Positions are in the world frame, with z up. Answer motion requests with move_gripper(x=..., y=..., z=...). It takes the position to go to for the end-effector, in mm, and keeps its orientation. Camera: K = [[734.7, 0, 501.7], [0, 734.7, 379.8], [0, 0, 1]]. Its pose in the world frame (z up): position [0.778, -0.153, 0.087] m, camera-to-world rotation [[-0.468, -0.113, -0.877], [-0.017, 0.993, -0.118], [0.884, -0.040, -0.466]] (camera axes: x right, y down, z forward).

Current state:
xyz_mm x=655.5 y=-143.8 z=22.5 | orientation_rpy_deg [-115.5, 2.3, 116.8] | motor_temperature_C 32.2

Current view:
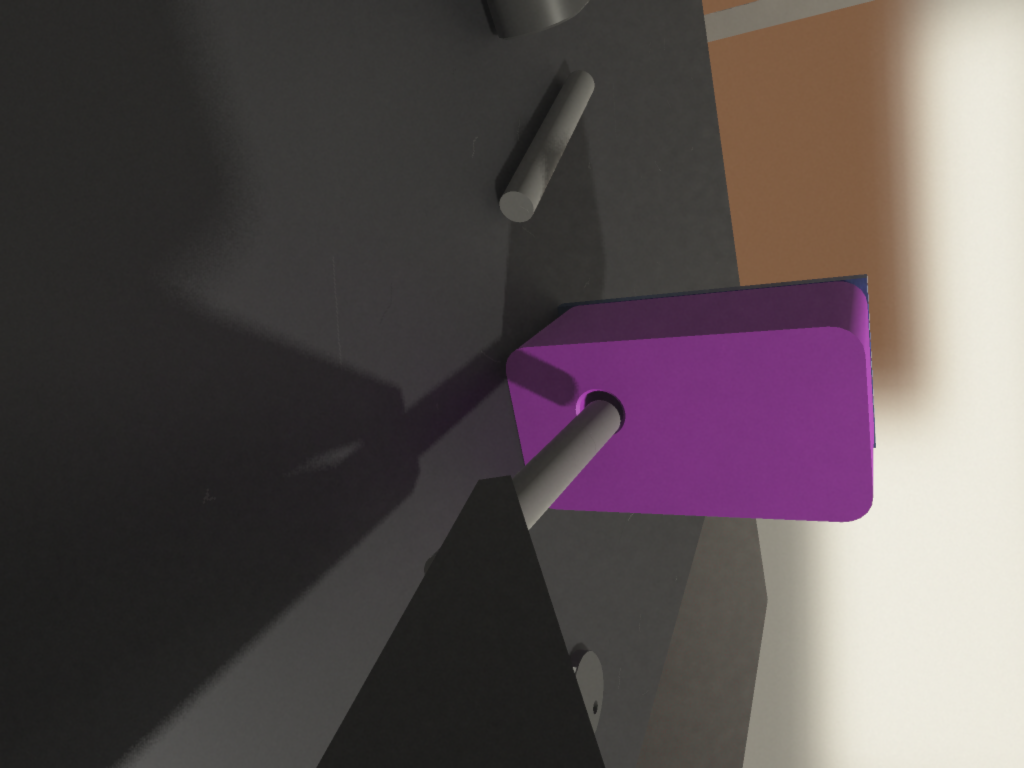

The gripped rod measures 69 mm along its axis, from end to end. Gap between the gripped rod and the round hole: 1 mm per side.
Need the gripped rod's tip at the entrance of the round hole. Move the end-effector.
move_gripper(x=651.4, y=-145.3, z=20.5)
